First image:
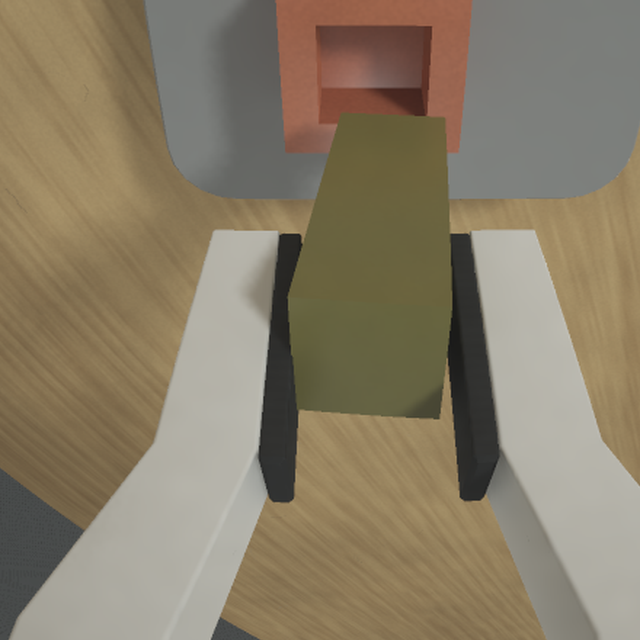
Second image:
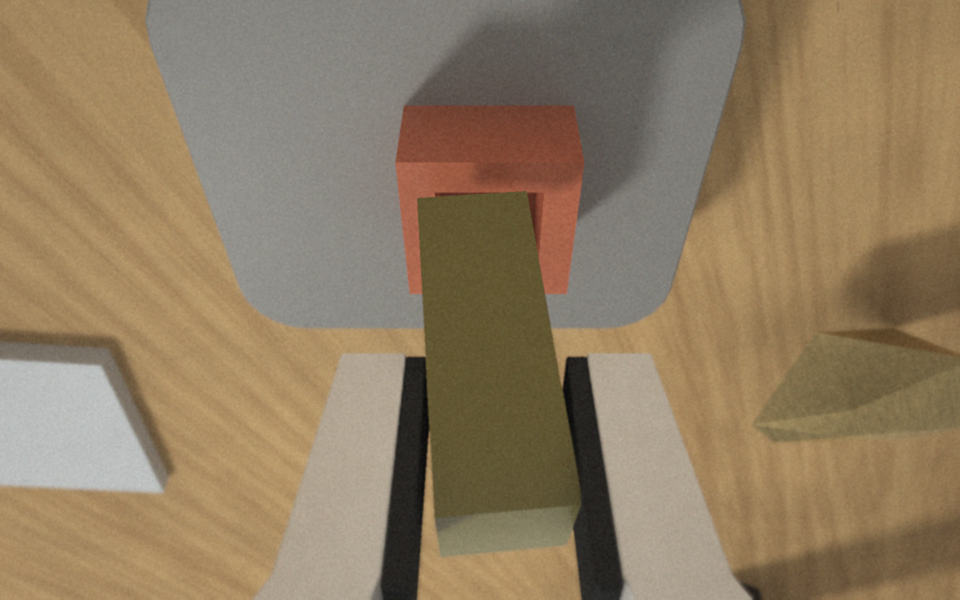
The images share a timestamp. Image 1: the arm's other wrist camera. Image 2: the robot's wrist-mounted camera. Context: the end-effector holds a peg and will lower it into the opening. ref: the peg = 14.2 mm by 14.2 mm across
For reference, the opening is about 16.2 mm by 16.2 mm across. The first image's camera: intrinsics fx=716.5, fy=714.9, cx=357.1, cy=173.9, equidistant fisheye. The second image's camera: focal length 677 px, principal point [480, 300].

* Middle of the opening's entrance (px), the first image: [373, 76]
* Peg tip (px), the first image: [391, 161]
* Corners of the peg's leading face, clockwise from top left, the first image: [341, 112], [445, 117], [439, 207], [341, 202]
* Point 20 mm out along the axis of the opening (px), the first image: [376, 155]
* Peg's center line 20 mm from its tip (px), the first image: [382, 238]
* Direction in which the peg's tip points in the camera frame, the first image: [0.09, -0.46, 0.88]
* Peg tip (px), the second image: [472, 230]
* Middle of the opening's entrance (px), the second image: [488, 234]
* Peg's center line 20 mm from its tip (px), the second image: [486, 355]
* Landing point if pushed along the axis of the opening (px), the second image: [472, 190]
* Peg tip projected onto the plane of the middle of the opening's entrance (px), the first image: [389, 126]
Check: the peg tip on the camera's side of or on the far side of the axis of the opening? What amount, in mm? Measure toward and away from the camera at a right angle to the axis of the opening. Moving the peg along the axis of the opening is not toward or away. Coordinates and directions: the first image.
8.7 mm to the far side
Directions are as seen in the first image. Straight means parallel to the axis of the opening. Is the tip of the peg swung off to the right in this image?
Yes.
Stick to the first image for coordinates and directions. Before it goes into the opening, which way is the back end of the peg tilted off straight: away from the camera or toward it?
The back end is tilted 9° toward the camera.
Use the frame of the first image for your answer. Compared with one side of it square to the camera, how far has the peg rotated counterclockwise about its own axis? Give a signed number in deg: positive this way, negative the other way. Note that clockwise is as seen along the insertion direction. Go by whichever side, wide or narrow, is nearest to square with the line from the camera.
4
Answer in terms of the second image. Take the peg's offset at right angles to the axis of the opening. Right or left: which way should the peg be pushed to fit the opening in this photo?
It should be pushed to the right.
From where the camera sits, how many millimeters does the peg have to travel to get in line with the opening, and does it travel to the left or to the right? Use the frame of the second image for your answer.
2.5 mm, to the right
